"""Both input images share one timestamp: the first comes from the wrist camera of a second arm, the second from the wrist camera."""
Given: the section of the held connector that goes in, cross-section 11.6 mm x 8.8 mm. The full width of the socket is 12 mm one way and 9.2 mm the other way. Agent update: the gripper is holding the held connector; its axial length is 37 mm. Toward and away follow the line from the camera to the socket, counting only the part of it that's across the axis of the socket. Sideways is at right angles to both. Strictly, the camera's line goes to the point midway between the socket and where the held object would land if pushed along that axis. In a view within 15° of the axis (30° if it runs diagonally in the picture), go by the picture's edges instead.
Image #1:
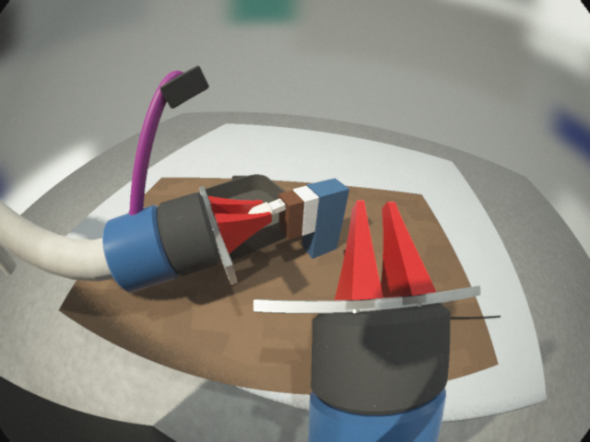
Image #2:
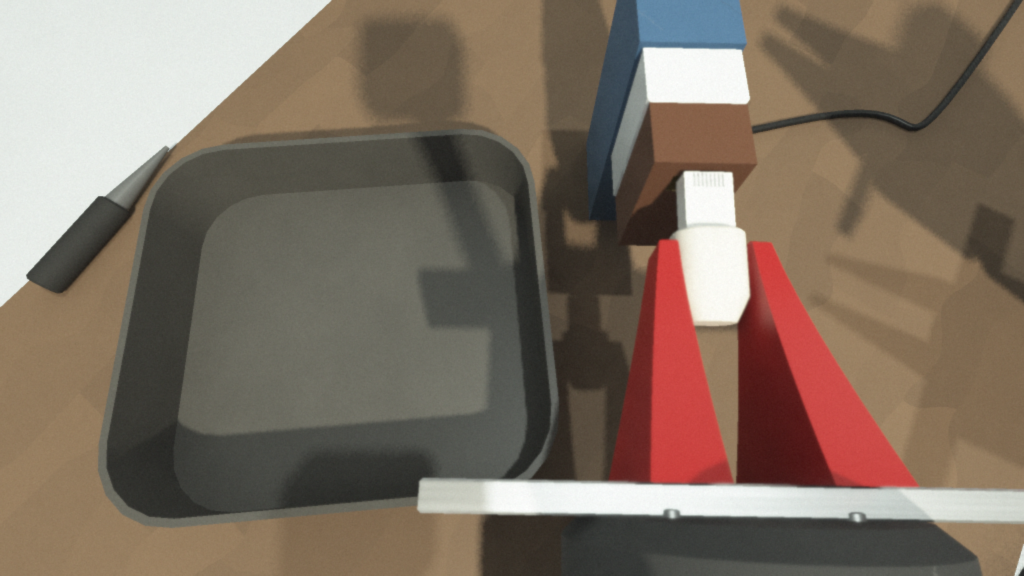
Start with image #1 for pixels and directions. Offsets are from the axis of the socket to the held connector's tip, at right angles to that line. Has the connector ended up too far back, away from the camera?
No
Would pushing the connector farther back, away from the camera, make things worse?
No
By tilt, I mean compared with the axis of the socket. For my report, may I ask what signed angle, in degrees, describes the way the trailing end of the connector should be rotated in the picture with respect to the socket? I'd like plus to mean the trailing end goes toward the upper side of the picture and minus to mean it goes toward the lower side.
+7°
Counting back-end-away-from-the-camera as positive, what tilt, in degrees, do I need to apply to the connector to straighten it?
-6 degrees
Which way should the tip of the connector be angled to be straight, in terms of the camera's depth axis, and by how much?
Away from the camera, 6°
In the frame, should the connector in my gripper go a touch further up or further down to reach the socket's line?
down
